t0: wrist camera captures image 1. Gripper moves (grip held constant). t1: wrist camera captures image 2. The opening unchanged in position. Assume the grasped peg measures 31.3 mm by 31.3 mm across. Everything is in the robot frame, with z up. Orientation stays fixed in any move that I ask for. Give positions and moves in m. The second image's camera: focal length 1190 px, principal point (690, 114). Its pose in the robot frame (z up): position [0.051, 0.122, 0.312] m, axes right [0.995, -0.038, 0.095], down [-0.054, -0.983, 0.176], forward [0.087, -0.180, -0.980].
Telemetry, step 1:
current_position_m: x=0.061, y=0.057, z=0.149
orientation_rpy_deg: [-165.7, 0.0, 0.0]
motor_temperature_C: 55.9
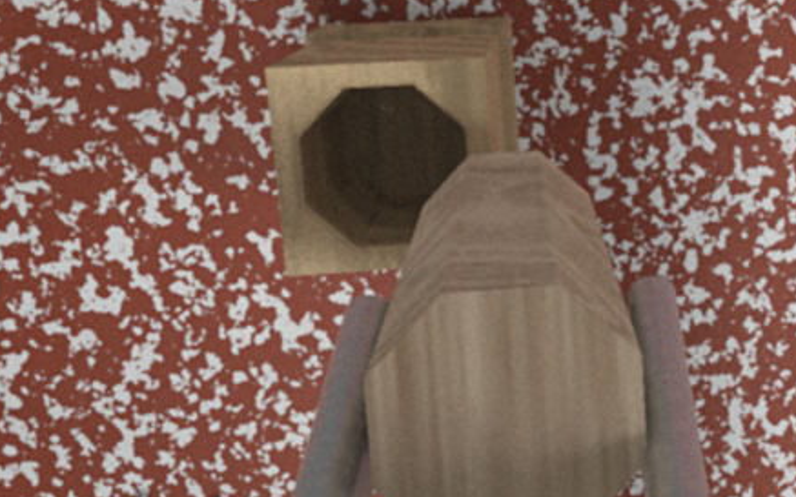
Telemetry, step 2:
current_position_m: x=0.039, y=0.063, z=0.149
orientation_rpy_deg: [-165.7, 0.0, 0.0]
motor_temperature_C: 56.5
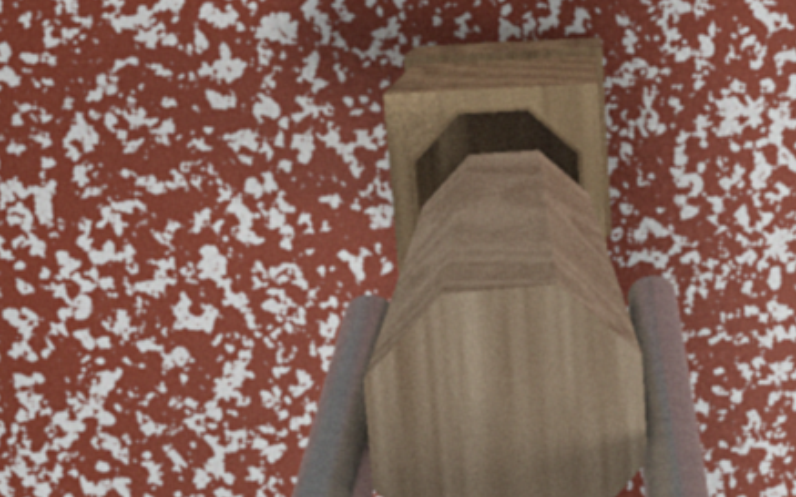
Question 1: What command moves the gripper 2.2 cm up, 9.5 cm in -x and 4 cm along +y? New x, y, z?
x=-0.056, y=0.103, z=0.171
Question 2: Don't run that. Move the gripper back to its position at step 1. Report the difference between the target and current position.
x=0.022, y=-0.006, z=0.000
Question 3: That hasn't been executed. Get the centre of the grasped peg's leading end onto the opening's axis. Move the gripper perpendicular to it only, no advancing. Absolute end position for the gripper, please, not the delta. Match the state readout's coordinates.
x=0.036, y=0.067, z=0.149
